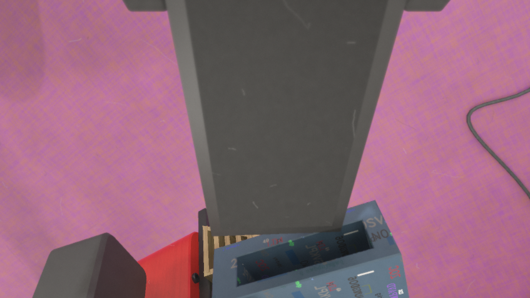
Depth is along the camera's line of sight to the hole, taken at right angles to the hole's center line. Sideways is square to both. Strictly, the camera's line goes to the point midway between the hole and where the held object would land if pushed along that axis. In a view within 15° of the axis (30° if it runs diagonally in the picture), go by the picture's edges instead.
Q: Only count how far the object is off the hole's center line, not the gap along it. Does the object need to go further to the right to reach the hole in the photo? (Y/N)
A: Y
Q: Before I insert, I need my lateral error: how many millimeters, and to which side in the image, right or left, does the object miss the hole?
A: 3 mm, left
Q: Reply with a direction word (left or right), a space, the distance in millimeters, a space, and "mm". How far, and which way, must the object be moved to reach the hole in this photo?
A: right 3 mm
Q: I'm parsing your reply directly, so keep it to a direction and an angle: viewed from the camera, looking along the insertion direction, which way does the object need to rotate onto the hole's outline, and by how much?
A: counterclockwise 3°
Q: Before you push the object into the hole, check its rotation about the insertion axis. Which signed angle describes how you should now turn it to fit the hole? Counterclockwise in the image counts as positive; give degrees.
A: +3°
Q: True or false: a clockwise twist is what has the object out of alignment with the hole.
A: True
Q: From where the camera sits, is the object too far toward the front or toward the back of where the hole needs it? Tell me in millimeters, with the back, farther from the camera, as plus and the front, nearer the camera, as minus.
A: +8 mm
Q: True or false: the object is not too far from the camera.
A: False
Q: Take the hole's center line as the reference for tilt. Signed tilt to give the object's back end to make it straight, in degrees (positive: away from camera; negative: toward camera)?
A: +10°
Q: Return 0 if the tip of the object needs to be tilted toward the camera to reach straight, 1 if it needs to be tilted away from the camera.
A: 0
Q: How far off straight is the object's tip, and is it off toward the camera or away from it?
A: 10°, away from the camera
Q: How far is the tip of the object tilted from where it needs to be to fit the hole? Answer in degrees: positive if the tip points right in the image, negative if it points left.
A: -19°
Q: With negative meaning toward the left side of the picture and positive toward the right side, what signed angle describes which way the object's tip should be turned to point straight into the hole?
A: +19°
